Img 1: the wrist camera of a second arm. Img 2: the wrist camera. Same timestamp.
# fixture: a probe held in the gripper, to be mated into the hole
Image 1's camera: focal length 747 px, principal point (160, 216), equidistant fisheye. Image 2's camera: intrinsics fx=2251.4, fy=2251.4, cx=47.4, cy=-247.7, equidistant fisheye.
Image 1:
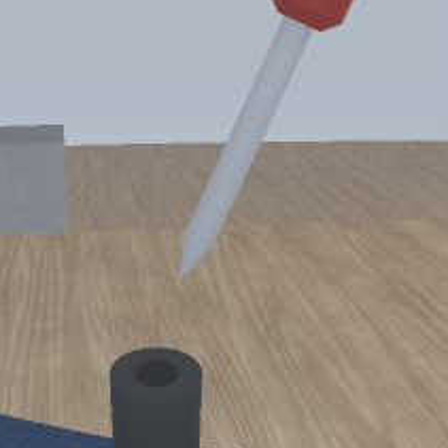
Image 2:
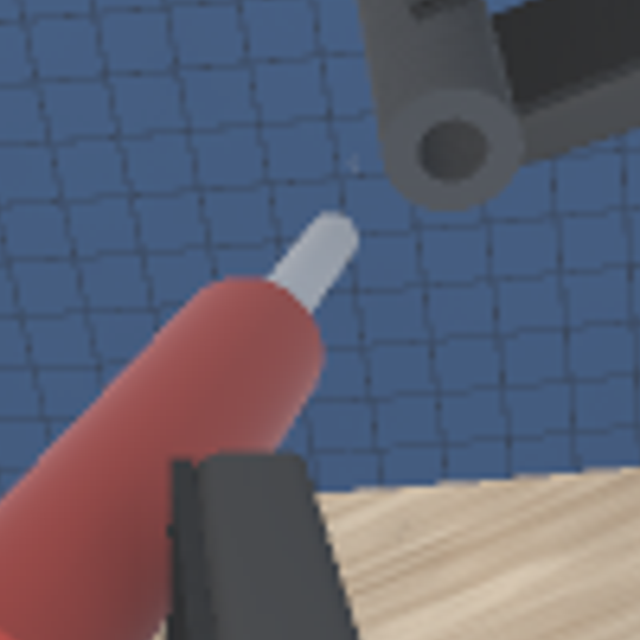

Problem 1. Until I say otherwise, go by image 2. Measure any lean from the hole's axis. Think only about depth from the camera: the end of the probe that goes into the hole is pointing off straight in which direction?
Away from the camera
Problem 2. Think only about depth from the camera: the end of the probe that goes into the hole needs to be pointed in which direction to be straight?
Toward the camera
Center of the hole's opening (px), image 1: (155, 372)
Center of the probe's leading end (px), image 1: (181, 276)
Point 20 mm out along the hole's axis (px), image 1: (155, 233)
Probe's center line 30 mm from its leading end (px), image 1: (276, 71)
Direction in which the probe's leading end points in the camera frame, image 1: [-0.38, 0.87, 0.31]
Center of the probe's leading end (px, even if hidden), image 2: (344, 222)
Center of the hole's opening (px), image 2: (453, 150)
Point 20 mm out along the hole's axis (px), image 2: (480, 279)
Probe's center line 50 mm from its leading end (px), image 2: (208, 401)
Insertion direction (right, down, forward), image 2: [0.05, -0.34, 0.94]
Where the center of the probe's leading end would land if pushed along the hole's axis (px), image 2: (337, 164)
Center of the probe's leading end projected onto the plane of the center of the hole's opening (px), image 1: (180, 334)
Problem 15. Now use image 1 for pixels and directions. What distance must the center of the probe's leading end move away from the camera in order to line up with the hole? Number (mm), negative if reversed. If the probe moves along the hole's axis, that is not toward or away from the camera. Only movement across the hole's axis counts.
-9.3
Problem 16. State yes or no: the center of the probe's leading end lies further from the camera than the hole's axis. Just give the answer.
Yes
